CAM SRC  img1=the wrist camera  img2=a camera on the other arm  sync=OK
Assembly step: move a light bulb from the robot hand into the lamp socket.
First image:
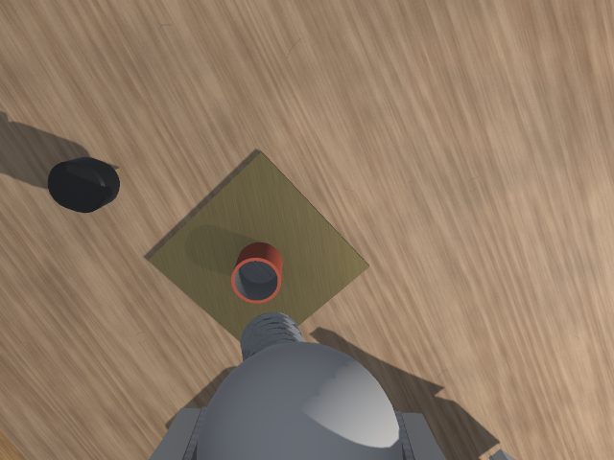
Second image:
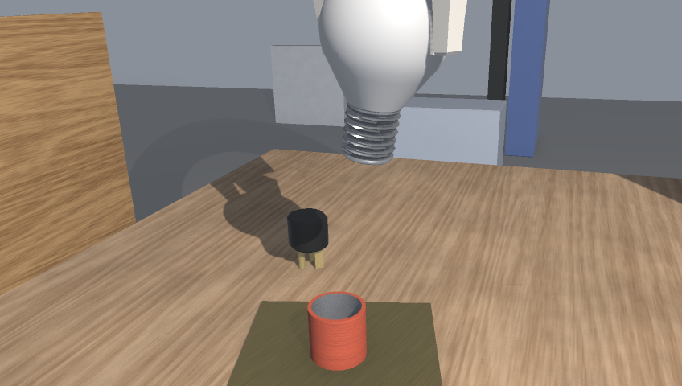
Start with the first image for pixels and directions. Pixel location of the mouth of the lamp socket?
(256, 281)
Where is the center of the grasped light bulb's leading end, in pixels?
(270, 338)
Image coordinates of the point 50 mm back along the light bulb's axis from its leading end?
(293, 422)
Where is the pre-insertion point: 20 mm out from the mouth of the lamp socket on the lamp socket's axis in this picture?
(253, 295)
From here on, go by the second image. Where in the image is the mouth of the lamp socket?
(336, 305)
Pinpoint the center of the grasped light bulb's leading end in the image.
(366, 154)
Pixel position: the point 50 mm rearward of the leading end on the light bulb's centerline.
(382, 49)
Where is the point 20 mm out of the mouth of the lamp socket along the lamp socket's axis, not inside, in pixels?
(335, 272)
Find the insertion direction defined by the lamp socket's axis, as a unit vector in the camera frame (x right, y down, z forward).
[0.03, 0.94, 0.33]
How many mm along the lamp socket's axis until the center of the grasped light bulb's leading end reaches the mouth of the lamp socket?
83.2 mm
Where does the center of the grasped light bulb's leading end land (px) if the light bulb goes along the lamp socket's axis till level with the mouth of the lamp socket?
(369, 307)
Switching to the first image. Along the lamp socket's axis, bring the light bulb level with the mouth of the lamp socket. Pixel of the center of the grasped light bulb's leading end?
(277, 264)
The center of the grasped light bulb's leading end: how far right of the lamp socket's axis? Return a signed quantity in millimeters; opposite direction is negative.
+11.5
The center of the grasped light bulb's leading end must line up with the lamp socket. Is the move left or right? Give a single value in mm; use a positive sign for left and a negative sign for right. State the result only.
+11.5
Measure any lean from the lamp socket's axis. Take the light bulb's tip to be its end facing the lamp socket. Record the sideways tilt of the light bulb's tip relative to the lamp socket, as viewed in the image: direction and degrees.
Left, 11°
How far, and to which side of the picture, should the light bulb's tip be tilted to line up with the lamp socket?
11° to the right
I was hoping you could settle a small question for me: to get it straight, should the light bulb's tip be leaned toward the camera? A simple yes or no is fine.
Yes
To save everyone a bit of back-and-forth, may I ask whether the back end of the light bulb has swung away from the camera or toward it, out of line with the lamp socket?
Toward
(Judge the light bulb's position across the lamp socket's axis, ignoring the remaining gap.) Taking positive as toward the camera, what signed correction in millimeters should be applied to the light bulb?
-13.2 mm
